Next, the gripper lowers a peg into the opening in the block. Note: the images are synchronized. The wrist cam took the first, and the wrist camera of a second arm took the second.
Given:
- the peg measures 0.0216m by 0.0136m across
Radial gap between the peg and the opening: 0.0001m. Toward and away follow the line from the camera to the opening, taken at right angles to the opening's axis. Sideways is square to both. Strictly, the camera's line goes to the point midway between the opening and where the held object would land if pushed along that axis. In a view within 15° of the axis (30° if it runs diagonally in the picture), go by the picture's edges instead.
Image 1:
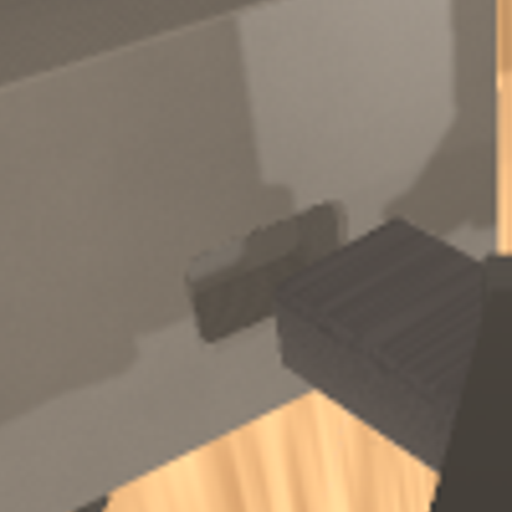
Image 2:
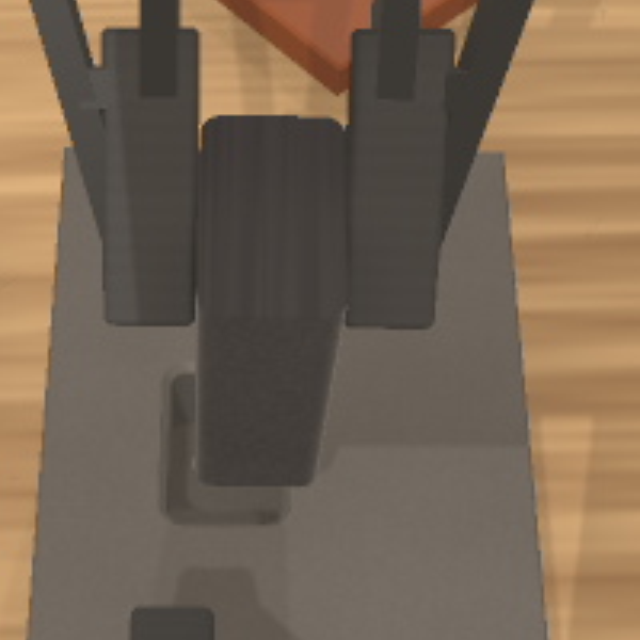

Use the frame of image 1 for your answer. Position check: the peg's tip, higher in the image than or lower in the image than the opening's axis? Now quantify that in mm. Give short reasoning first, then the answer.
Tip at (346, 292), opening at (272, 276)
Gap along the axis ≈ 12.6 mm
Pushed straight in, it lands at (290, 246)
Its miss has a component of 33.6 px up in the image
Scale that way ≈ 7.79 px/mm
Offset = 33.6 / 7.79 = 4.3 mm
Answer: Higher, 4.3 mm

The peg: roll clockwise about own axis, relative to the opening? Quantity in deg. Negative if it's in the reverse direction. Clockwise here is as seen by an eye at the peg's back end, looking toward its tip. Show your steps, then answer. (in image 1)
Across its tip, its midline runs from (277, 332) to (409, 255)
Matched to the opening, that would run from (277, 332) to (409, 255)
So it's rolled about 0°
Answer: 0

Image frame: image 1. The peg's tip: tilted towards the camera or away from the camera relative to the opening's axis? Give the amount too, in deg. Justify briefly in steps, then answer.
If it were straight, the peg would be seen about 47° from end-on
It's seen about 51° from end-on
Its back end leans 51 - 47 = 4° away from the camera, so its tip points towards the camera
Answer: Towards, 4°

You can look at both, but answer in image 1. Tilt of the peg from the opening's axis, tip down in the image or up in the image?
Down
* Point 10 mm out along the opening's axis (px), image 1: (316, 313)
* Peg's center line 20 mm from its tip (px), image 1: (461, 364)
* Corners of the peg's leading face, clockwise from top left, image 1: (270, 286), (407, 210), (412, 297), (283, 376)
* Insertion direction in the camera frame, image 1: [-0.64, -0.49, 0.59]
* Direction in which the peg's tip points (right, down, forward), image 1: [-0.73, -0.44, 0.53]
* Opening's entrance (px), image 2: (225, 441)
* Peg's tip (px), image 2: (256, 399)
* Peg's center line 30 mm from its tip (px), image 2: (270, 238)
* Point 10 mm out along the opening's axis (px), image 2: (227, 391)
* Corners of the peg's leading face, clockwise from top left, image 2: (197, 314), (316, 316), (317, 487), (193, 485)
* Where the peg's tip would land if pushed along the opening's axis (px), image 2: (252, 463)
